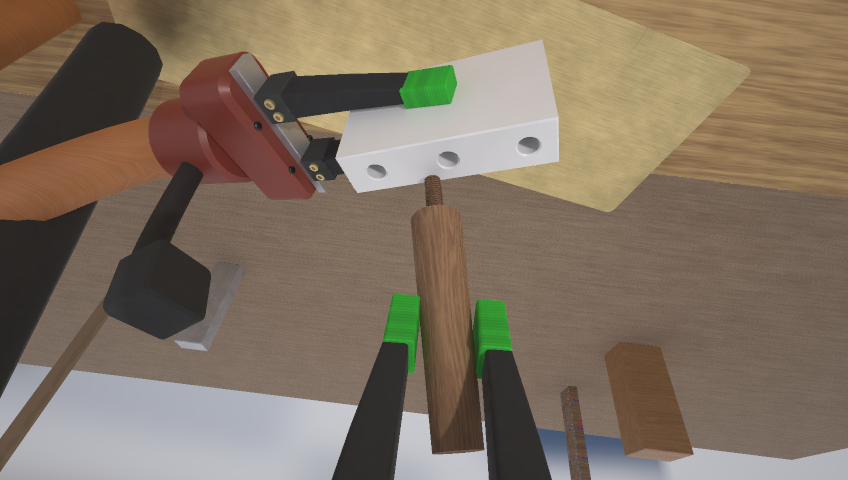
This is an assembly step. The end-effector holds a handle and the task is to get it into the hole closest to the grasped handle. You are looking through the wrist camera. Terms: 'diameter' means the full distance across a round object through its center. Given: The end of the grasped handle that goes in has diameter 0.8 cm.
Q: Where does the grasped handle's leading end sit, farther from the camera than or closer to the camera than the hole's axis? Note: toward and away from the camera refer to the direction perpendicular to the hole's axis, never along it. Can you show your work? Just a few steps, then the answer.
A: Tip at (432, 179), hole at (448, 160)
Gap along the axis ≈ 2.7 mm
Pushed straight in, it lands at (432, 176)
Its miss has a component of 16.5 px farther from the camera
Scale that way ≈ 1.56 px/mm
Offset = 16.5 / 1.56 = 10.6 mm
Answer: farther
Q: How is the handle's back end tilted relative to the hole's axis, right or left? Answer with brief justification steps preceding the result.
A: Tip at (432, 179)
50 mm back along its center line: (441, 272)
If it were straight, that would be at (424, 268)
The difference has a component of 16.8 px right
At about 2.46 px/mm, that's 16.8 / 2.46 = 6.8 mm
Its back end leans asin(6.8 / 50) = 8° that way, so its tip points left
Answer: right
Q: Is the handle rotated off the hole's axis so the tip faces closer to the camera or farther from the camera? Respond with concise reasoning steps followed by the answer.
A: If it were straight, the handle would be seen about 45° from end-on
It's seen about 49° from end-on
Its back end leans 49 - 45 = 4° farther from the camera, so its tip points closer to the camera
Answer: closer
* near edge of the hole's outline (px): (448, 152)
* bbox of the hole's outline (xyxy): [437, 152, 458, 168]
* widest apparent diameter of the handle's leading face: 16 px
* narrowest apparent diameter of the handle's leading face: 11 px
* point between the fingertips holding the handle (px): (447, 313)
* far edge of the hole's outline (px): (447, 168)
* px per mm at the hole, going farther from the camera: 1.6
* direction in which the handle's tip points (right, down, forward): [-0.06, -0.85, 0.53]
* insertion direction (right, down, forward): [0.07, -0.82, 0.57]
